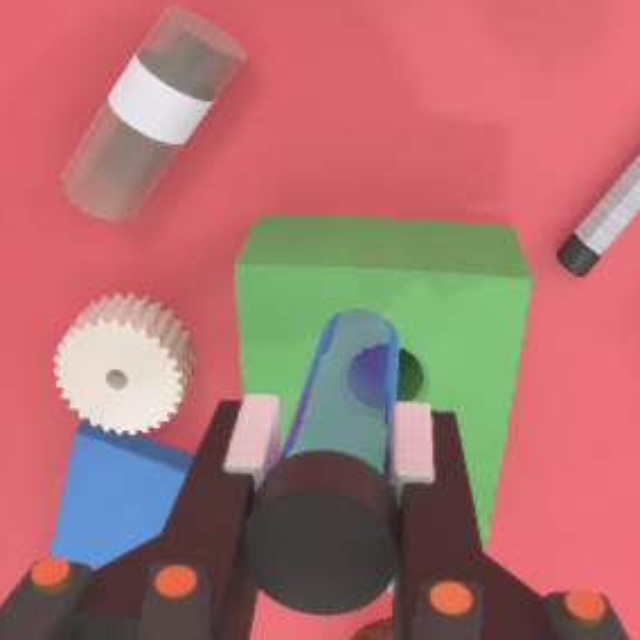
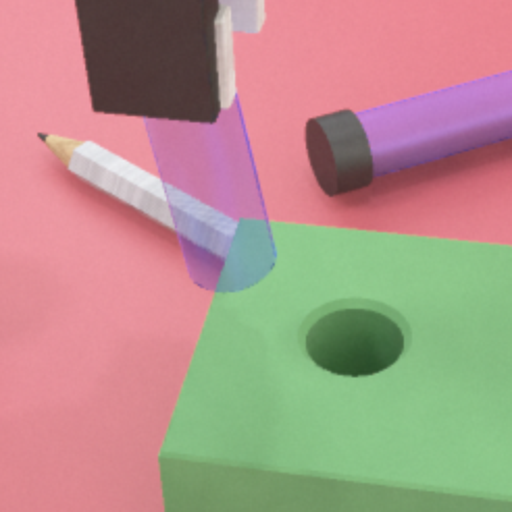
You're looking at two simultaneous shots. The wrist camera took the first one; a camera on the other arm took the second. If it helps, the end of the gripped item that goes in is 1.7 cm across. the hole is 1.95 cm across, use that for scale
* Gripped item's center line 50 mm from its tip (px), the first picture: [336, 460]
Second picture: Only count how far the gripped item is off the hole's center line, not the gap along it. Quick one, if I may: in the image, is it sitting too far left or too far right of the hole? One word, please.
left
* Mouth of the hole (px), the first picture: [384, 381]
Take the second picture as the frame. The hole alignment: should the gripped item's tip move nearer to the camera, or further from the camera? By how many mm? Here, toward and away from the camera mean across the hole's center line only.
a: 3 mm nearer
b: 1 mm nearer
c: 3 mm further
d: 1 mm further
d
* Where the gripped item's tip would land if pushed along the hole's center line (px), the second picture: [238, 344]
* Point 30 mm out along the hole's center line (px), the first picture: [382, 454]
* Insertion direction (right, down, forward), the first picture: [0.05, -0.67, 0.74]
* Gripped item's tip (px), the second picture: [233, 265]
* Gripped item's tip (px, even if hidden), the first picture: [359, 344]
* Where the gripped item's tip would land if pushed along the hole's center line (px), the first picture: [363, 301]
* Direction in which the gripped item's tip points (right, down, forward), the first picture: [0.07, -0.55, 0.83]
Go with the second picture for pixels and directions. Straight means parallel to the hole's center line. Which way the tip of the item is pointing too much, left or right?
It points too much to the right.
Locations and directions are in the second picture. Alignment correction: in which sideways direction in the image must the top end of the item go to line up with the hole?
Right
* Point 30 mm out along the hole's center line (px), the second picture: [353, 219]
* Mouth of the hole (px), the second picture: [354, 336]
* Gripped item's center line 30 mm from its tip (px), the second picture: [199, 140]
